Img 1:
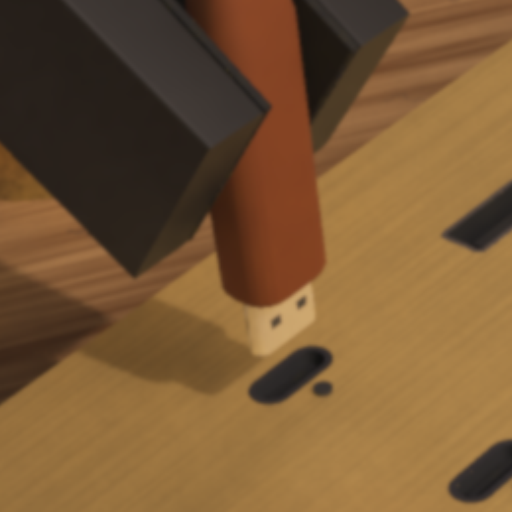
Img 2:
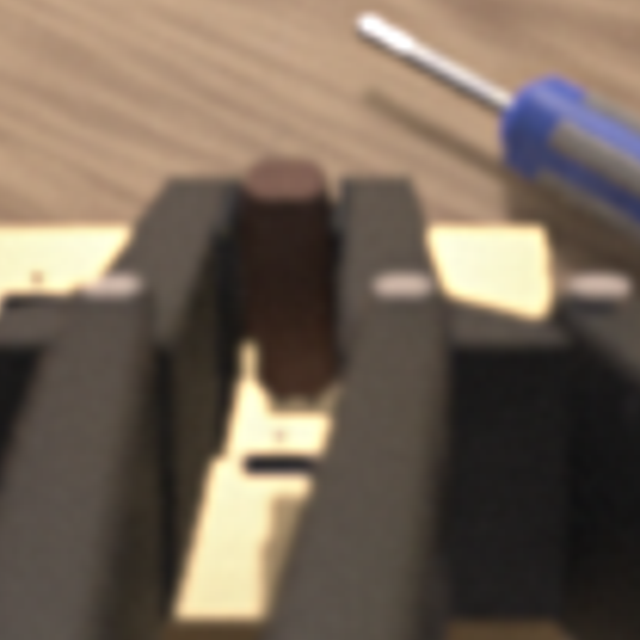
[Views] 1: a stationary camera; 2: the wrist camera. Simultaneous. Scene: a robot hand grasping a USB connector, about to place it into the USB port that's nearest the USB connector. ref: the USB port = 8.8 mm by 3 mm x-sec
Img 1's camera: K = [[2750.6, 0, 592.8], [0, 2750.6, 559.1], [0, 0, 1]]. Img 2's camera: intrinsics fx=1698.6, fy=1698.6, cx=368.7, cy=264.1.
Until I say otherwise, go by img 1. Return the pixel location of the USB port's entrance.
(290, 374)
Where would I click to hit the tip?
(283, 334)
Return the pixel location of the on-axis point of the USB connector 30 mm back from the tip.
(245, 70)
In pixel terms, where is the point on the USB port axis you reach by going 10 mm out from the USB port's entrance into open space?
(279, 294)
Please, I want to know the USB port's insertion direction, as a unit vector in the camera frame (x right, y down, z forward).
[0.04, 0.74, 0.67]
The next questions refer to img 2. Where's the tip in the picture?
(297, 411)
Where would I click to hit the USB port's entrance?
(278, 464)
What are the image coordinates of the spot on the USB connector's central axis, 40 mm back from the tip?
(285, 182)
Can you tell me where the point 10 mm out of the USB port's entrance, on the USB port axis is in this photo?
(275, 416)
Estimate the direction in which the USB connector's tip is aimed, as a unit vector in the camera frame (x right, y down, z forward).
[0.00, 0.65, 0.76]
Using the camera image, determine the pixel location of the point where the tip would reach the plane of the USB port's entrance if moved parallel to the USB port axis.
(299, 447)
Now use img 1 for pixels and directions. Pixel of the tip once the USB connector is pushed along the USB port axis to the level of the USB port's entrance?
(291, 396)
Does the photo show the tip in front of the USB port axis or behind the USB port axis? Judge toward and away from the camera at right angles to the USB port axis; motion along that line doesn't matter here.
in front
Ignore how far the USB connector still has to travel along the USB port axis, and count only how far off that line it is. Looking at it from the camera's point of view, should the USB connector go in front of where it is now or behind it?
behind
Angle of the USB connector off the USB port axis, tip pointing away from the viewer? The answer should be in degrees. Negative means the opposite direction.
0.0
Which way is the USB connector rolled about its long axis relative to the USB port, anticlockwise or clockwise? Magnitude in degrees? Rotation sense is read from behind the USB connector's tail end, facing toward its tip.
clockwise, 0.2°
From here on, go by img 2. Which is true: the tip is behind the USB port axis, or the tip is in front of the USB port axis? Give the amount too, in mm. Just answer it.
behind, 2.2 mm
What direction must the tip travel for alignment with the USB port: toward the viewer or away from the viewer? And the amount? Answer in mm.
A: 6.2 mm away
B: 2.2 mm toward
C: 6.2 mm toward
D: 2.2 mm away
B
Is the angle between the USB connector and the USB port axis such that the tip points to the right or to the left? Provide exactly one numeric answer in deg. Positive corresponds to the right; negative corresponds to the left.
0.0
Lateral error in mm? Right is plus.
2.7 mm
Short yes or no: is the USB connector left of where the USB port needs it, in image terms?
No
